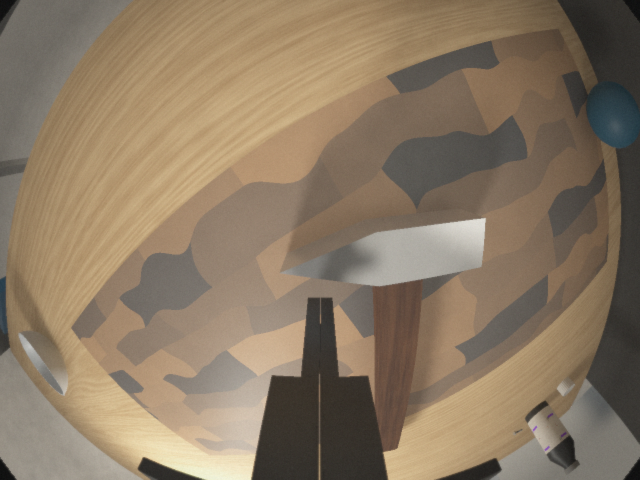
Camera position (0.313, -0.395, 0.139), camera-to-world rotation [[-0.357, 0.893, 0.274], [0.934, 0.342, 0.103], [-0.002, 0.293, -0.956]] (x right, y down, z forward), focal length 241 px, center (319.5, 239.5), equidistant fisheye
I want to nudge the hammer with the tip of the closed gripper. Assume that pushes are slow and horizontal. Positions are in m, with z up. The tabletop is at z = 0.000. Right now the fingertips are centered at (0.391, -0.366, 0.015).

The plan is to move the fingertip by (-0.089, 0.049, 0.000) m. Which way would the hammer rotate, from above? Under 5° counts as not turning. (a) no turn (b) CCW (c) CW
c

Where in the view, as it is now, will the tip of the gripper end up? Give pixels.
(453, 206)
